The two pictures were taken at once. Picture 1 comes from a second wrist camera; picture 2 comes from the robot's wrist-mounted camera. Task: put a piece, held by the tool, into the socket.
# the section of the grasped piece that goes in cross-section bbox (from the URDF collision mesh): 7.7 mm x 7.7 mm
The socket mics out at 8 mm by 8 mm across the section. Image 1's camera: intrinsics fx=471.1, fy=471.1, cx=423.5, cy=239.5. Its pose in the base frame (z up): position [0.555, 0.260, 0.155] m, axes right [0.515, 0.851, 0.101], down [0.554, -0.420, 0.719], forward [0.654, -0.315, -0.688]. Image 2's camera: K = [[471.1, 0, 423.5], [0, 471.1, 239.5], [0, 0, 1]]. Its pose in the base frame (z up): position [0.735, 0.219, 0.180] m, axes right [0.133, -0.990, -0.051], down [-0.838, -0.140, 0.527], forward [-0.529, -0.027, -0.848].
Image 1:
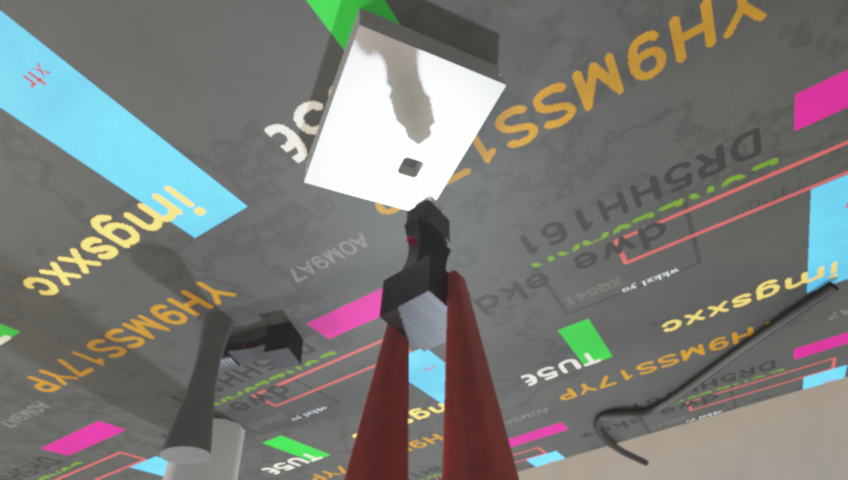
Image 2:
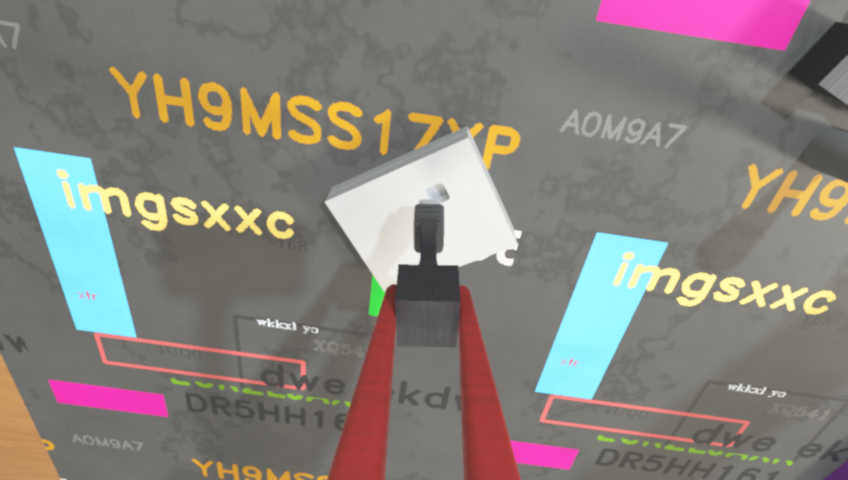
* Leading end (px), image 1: (428, 205)
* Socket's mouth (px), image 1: (410, 167)
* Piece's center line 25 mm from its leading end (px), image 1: (427, 252)
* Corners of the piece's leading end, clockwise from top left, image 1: (415, 203), (430, 194), (441, 206), (427, 215)
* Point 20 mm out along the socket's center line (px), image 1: (415, 203)
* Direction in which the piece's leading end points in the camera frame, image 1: [0.02, -0.65, 0.76]
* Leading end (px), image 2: (429, 206)
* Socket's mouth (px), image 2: (437, 194)
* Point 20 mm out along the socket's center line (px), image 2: (435, 219)
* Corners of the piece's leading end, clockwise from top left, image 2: (419, 198), (439, 199), (438, 214), (419, 214)
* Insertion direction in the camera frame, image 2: [0.05, -0.53, 0.85]
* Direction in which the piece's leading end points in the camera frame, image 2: [0.02, -0.65, 0.76]
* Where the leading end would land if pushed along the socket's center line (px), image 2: (431, 183)
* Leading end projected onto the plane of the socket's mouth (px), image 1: (423, 171)
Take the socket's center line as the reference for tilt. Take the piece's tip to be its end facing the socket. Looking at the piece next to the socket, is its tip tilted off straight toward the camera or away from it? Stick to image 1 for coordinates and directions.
Its tip is tilted off away from the camera.
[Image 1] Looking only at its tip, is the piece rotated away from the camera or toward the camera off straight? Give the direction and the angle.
Away from the camera, 6°
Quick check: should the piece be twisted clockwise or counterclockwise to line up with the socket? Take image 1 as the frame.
counterclockwise
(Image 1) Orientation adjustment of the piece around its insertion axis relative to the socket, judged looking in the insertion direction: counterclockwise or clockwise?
counterclockwise
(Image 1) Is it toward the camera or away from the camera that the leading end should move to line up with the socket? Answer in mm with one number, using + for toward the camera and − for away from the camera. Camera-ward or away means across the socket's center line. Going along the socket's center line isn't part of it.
2.7
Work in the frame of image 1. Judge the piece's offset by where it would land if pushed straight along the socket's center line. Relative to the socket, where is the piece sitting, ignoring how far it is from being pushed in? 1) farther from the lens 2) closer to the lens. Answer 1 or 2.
1
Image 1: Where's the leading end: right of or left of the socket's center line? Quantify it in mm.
4.5 mm right
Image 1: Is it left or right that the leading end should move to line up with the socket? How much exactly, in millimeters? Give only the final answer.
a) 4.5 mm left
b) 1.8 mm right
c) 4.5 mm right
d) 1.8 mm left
a
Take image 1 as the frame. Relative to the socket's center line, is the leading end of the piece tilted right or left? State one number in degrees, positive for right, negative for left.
6
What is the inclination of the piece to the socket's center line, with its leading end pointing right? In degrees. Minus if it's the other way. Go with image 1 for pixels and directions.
6
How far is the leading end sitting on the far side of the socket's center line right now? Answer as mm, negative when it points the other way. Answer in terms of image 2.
-4.6
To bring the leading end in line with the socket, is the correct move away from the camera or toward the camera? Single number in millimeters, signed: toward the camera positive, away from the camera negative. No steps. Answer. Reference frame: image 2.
-4.6
